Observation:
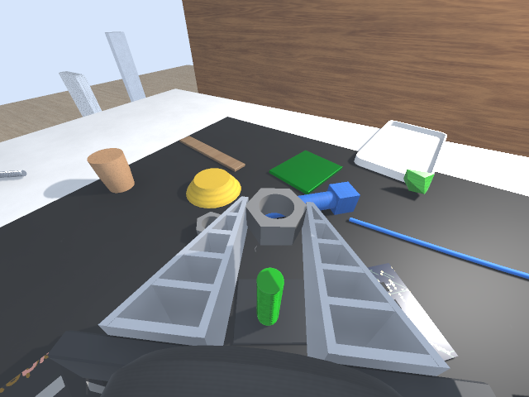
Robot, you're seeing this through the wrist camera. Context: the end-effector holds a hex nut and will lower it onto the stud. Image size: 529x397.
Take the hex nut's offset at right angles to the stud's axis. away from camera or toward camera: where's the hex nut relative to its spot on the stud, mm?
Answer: away from camera, 14.0 mm
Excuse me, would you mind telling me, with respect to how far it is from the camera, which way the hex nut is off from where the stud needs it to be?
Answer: Too far from the camera
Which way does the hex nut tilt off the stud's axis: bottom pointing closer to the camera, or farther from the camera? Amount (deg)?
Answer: Farther, 1 degree
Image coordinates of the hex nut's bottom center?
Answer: (274, 224)
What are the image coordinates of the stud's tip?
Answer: (270, 279)
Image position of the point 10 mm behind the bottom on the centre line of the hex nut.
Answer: (276, 211)
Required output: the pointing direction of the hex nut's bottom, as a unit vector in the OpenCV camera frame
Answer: [-0.02, 0.74, 0.67]
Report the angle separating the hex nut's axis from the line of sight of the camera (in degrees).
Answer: 41 degrees
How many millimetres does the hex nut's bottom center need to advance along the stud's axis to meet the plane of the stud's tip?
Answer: 30.6 mm
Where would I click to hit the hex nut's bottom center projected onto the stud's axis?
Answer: (272, 247)
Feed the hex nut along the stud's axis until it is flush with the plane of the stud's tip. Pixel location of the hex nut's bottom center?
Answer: (272, 258)
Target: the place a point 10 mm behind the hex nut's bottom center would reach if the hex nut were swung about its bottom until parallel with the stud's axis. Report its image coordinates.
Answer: (276, 210)
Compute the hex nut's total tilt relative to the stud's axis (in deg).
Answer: 1 degree
